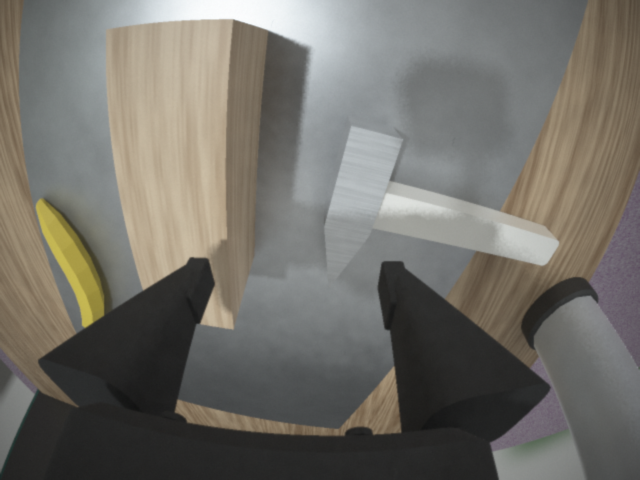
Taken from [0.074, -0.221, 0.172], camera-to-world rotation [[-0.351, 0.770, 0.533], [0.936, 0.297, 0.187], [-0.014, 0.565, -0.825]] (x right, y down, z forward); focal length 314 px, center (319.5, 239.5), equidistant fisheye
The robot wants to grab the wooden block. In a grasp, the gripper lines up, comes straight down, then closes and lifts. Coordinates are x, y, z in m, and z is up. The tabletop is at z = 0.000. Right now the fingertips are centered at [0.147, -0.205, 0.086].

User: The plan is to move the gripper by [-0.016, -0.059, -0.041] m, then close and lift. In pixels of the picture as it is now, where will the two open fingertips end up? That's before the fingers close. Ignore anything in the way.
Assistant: [131, 154] and [253, 145]

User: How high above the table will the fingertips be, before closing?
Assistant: 0.045 m

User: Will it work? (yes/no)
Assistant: yes

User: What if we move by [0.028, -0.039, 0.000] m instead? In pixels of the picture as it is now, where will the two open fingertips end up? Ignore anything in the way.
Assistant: [125, 288] and [256, 297]

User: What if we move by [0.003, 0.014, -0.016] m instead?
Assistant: [252, 261] and [399, 263]

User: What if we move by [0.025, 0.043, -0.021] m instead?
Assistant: [302, 304] and [425, 304]

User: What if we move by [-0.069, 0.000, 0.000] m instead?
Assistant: [259, 85] and [479, 98]

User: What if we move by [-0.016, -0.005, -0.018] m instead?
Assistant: [220, 210] and [379, 212]

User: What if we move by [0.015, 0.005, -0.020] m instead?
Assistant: [229, 269] and [366, 272]

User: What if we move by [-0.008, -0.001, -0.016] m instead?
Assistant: [225, 231] and [381, 233]

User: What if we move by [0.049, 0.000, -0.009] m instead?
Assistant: [205, 328] and [329, 334]
